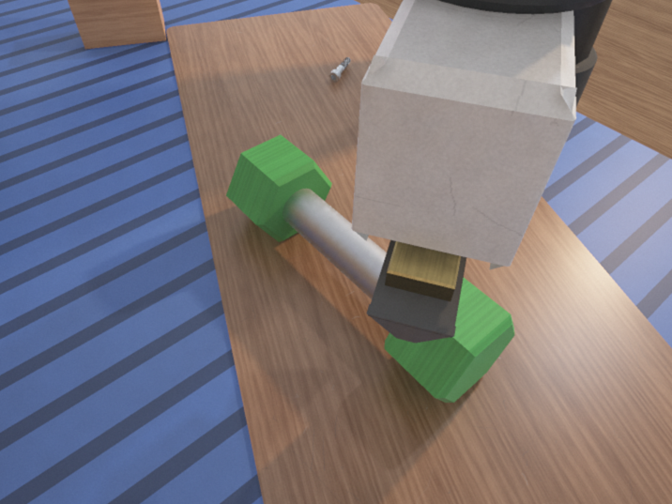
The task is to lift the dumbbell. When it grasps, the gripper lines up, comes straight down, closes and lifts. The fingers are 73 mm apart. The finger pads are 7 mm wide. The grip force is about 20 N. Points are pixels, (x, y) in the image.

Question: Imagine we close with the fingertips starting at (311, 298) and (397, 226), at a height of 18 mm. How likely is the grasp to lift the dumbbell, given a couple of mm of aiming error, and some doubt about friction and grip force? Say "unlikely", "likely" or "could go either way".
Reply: likely
